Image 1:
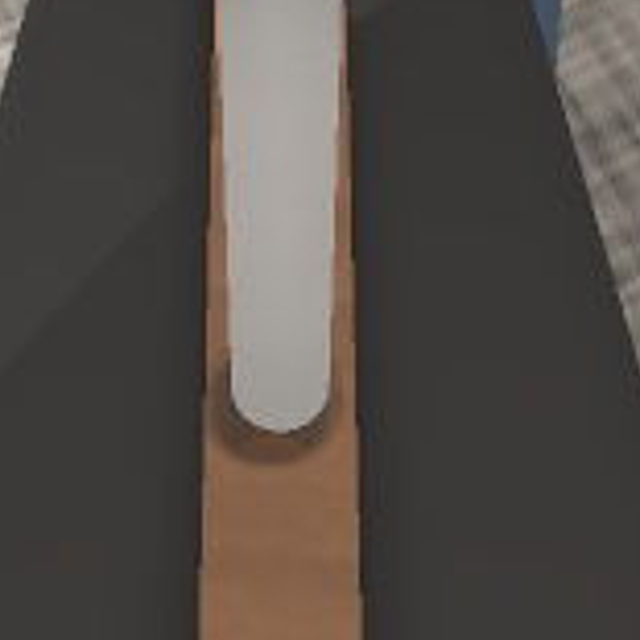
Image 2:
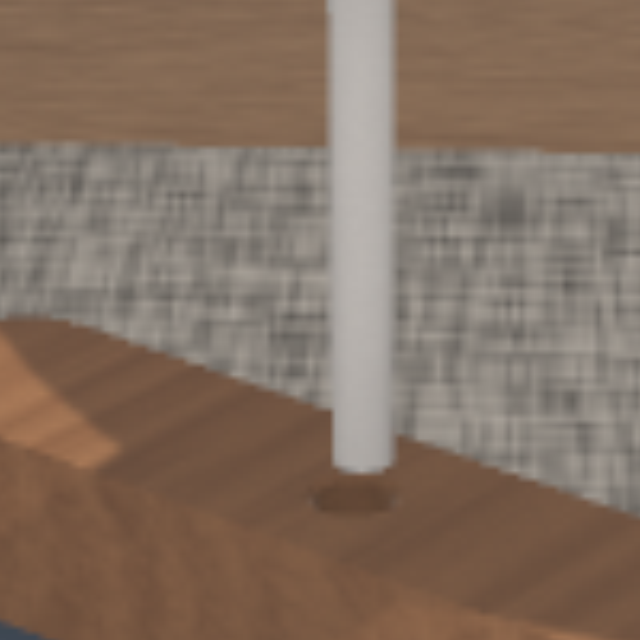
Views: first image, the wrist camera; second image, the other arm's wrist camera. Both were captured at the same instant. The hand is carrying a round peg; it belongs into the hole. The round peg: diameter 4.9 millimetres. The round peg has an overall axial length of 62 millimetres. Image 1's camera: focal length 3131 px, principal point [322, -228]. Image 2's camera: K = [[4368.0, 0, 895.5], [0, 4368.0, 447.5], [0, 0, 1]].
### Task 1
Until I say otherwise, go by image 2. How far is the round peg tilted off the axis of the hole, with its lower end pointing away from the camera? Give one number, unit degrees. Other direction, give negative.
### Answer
0.0
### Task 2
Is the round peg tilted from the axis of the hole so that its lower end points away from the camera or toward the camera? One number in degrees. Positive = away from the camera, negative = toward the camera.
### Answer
0.0
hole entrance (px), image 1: [270, 398]
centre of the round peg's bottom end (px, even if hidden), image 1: [280, 388]
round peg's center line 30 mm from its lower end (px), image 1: [280, 109]
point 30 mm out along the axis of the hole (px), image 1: [268, 126]
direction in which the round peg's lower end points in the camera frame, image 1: [-0.01, 0.56, 0.83]
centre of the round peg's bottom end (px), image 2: [362, 463]
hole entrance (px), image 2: [353, 494]
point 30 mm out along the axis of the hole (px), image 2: [351, 145]
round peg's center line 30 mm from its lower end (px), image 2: [361, 112]
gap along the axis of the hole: 2.7 mm
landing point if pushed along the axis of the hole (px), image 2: [363, 493]
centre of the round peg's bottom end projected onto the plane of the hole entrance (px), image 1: [280, 409]
